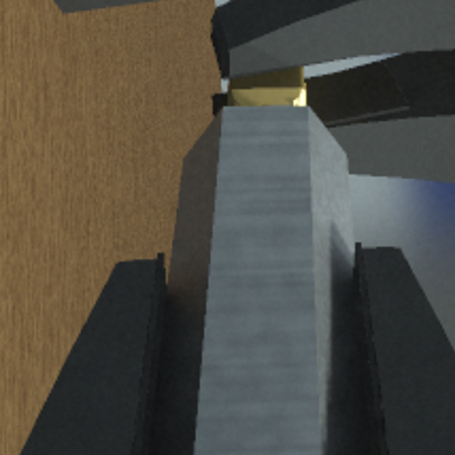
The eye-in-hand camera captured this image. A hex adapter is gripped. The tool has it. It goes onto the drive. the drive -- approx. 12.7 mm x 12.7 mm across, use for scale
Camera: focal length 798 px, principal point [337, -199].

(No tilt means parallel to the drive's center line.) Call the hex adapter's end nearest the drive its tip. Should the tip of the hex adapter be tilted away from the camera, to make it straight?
Yes
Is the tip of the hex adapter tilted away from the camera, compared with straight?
No
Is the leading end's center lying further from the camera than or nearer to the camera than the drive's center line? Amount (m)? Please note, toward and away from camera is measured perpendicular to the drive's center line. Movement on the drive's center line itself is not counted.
0.0000 m
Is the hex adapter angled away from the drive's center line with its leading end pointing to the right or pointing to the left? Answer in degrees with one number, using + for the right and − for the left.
0
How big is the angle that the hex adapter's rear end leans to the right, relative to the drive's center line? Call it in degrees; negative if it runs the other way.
0
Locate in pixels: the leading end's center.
[265, 154]
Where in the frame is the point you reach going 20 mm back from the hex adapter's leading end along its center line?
[262, 280]
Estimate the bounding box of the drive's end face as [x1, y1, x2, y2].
[233, 101, 298, 155]
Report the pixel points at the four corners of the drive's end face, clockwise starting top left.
[233, 103], [298, 101], [297, 153], [234, 155]
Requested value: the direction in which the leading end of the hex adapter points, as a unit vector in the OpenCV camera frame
[-0.06, -0.45, 0.89]
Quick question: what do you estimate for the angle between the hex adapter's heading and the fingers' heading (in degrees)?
4
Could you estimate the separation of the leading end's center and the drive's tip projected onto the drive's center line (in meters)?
0.0057
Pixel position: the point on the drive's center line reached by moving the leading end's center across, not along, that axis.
[265, 154]
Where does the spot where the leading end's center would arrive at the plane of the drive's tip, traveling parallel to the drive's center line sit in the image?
[266, 128]
